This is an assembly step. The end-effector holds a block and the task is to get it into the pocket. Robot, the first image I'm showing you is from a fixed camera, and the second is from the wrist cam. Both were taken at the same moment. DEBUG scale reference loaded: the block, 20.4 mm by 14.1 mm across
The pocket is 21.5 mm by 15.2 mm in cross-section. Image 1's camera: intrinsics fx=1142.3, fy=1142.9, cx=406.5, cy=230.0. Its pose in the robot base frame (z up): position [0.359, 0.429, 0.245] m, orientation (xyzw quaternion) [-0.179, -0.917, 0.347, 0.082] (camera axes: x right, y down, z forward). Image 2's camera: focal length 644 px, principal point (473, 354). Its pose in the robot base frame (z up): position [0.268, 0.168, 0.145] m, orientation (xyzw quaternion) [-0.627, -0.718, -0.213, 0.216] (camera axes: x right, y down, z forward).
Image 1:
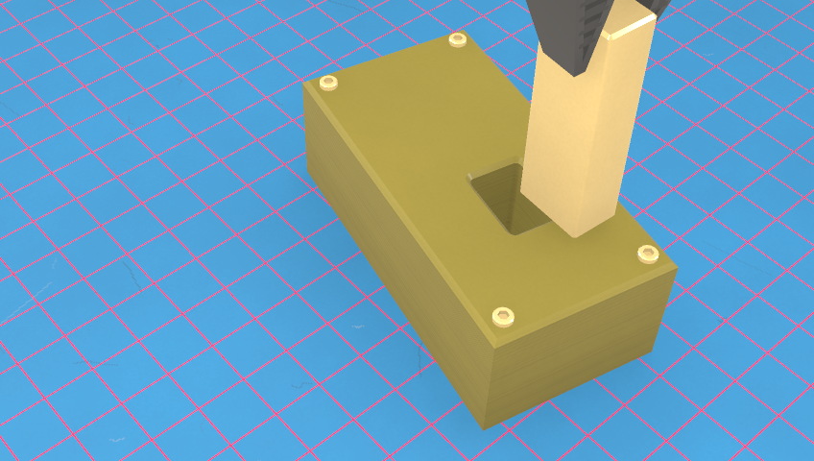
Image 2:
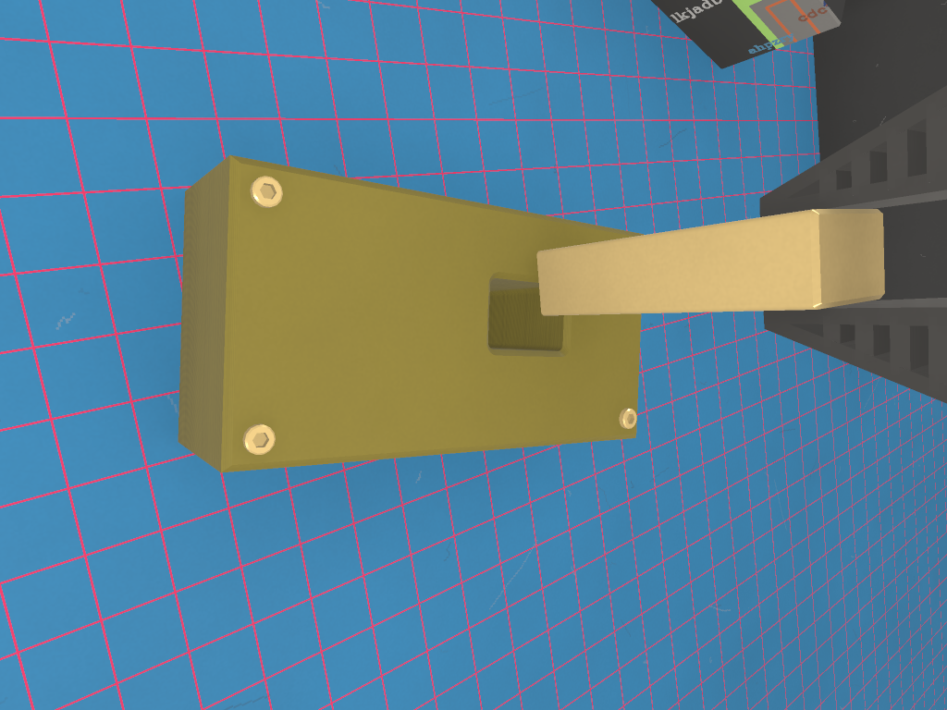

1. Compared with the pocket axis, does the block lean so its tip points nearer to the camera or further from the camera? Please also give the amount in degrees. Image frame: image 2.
1.3° further

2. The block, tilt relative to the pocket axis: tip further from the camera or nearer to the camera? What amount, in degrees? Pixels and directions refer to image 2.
1.3° further
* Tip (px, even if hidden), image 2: (571, 280)
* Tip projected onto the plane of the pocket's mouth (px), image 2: (566, 281)
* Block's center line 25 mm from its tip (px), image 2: (659, 273)
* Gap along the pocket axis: 2 mm
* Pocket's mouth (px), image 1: (516, 194)

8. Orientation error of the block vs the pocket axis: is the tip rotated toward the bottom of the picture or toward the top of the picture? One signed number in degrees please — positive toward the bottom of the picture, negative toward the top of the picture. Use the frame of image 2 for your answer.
0.1

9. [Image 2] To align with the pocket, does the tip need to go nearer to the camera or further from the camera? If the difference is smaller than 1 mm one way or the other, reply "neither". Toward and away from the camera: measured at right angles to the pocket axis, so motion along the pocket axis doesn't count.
Nearer

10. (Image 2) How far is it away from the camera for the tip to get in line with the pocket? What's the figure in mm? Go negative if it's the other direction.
-11
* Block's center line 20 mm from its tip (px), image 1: (576, 145)
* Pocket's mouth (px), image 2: (531, 316)
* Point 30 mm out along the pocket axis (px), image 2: (639, 313)
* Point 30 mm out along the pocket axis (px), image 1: (528, 105)
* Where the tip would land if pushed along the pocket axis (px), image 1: (565, 209)
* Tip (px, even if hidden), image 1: (566, 204)

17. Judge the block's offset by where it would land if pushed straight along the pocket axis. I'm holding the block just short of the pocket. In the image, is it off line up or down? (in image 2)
up

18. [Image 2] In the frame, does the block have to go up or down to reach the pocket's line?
It has to go down in the frame.

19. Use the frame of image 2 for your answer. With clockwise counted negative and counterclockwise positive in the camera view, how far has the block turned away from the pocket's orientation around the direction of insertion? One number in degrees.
+8.4°

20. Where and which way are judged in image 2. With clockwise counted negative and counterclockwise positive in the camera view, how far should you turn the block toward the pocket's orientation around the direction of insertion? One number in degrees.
-8.4°

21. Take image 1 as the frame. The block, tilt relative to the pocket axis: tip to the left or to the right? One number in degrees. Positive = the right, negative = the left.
0.9
